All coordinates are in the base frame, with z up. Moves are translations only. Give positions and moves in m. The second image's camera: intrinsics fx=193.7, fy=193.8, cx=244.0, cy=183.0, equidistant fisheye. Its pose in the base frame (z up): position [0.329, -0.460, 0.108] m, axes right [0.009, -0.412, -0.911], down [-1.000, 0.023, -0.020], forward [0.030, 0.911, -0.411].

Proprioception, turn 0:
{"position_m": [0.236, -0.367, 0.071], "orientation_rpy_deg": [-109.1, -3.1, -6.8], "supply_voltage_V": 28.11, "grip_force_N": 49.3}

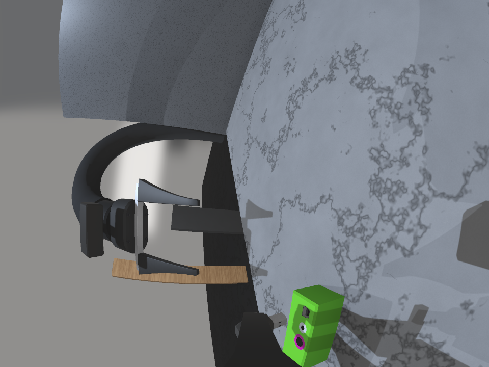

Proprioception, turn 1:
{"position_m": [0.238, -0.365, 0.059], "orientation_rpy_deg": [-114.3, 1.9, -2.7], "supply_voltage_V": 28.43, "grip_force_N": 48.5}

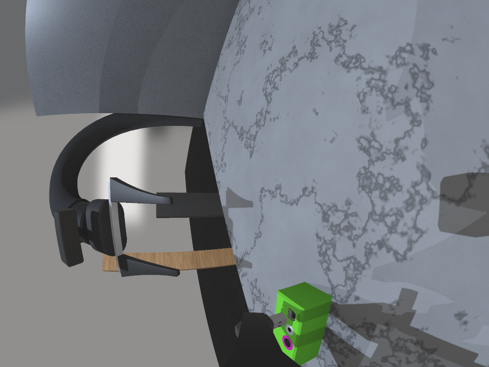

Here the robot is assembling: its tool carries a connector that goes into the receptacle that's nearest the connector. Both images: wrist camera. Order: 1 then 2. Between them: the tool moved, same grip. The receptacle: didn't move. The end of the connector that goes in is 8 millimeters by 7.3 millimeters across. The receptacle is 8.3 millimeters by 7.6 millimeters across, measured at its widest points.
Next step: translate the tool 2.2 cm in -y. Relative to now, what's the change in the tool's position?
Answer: [0.000, -0.022, 0.000]
